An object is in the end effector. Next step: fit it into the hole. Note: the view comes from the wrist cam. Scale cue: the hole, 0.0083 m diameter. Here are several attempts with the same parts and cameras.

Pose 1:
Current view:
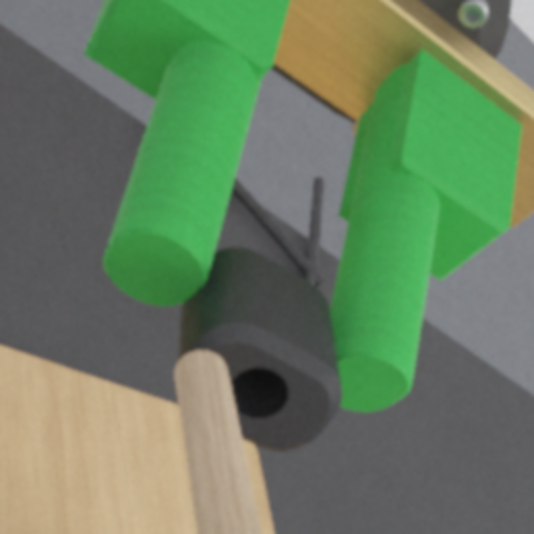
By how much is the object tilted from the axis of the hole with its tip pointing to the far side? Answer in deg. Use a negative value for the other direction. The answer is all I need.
0.6

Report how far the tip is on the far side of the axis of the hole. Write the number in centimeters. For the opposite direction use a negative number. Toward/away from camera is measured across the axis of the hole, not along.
-0.35

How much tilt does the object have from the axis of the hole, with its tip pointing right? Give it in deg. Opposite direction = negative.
-6.3
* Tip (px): (201, 373)
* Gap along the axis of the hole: 0.05 cm

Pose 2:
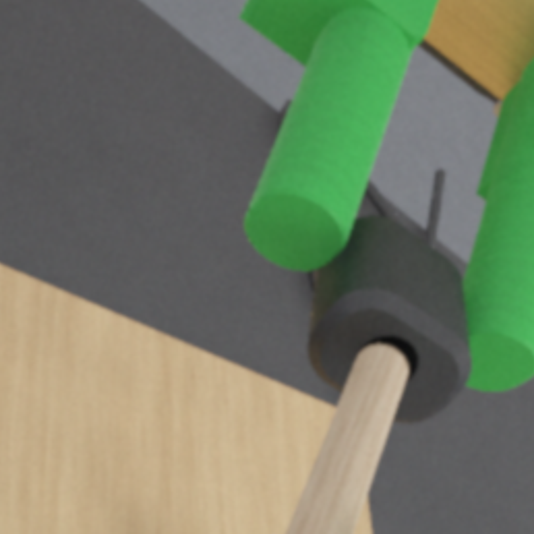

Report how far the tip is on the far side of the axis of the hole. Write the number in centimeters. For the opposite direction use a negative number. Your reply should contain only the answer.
-0.13

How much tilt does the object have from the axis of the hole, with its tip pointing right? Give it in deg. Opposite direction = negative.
11.7
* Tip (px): (381, 368)
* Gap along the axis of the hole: 0.36 cm

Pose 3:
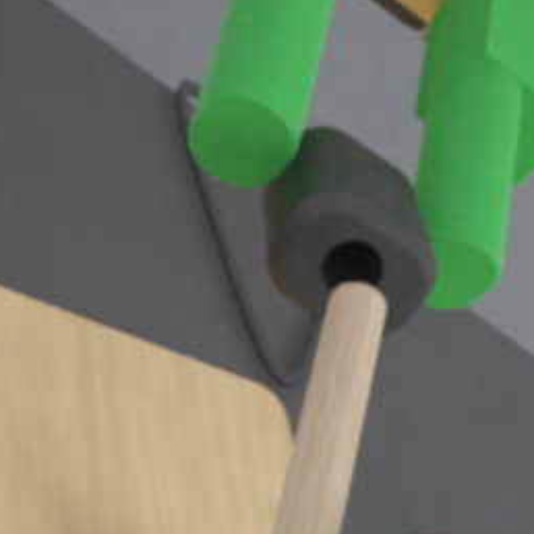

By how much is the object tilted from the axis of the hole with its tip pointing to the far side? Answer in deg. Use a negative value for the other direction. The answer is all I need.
-11.7

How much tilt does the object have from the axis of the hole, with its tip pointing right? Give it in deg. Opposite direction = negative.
17.0
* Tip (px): (357, 304)
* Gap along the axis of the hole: 0.89 cm

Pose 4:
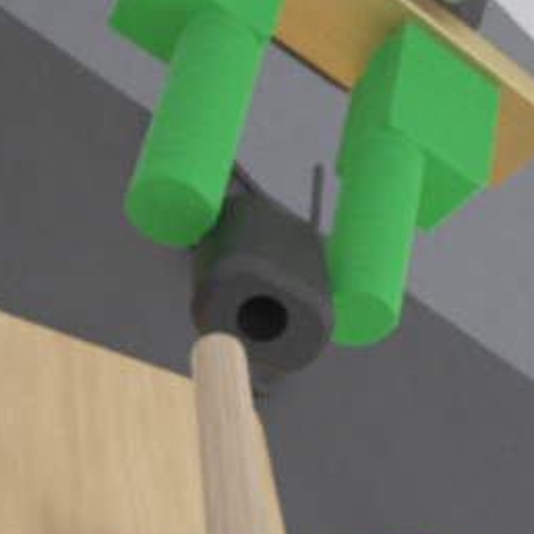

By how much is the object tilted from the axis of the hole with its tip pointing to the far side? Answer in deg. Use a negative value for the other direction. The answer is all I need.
-2.9

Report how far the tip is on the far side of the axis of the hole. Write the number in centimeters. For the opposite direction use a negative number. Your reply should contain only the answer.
-0.88

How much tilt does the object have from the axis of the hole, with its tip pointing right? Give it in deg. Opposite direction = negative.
-3.8
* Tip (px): (217, 356)
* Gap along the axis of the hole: 2.45 cm

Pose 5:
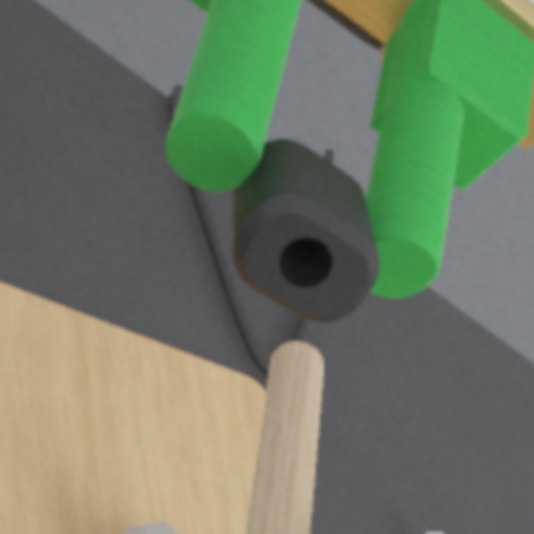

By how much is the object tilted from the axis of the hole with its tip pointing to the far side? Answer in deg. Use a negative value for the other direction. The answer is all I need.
0.0

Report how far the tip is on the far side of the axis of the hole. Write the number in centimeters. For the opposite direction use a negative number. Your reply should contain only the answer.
0.02

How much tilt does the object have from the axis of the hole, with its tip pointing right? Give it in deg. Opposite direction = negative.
6.9
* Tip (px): (297, 364)
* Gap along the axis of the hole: 2.71 cm

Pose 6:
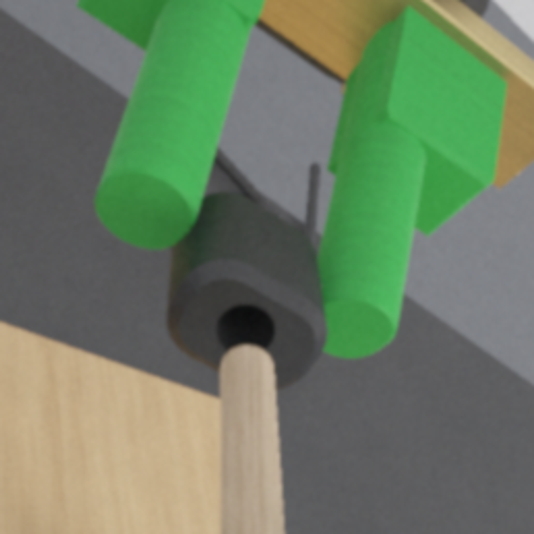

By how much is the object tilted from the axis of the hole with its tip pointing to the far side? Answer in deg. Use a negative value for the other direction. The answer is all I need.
0.0

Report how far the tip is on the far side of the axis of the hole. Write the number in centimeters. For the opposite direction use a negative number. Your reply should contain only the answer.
0.00

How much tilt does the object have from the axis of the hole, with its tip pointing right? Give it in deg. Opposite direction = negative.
0.0
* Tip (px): (247, 368)
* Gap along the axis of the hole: 0.96 cm

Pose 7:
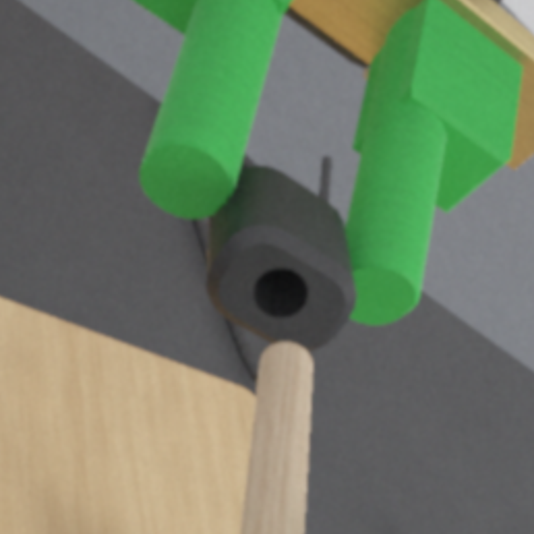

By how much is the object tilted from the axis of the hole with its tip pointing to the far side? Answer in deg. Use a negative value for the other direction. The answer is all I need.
-0.3

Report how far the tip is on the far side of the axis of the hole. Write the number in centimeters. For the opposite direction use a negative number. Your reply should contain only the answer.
-0.16

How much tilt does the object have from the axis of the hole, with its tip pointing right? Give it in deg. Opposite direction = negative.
5.1
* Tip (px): (286, 364)
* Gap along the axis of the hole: 2.19 cm

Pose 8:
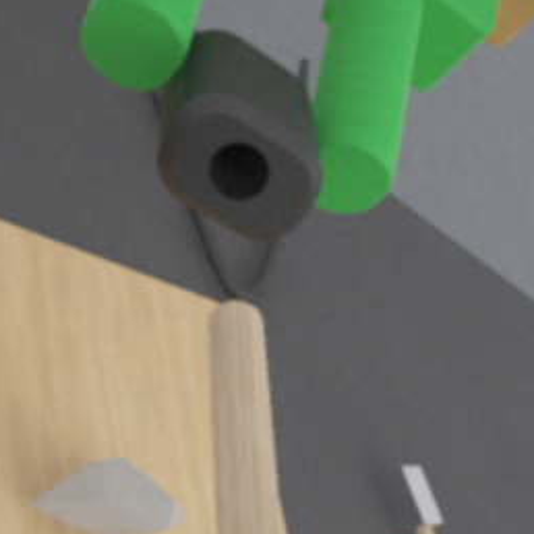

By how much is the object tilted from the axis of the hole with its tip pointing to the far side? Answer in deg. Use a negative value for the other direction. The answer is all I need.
-6.1

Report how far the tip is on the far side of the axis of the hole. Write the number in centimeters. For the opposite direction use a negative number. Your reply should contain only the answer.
0.84

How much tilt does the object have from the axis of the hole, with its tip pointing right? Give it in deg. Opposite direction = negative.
-1.0
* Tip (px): (234, 323)
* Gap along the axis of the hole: 2.31 cm
